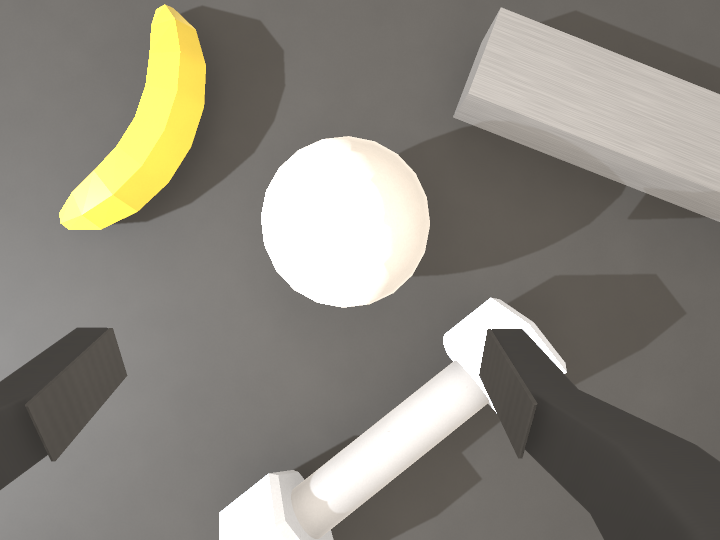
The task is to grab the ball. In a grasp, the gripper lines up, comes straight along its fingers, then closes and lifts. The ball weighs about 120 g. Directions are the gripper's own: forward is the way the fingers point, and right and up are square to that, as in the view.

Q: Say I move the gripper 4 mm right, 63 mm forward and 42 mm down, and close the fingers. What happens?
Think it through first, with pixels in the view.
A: Open fingertips: (235, 342) and (431, 342)
Their height above the table: 33 mm
Way in: clear.
Between the pads: nothing. They close 11 mm to the side of it.
Answer: The fingers miss it, and close on air.
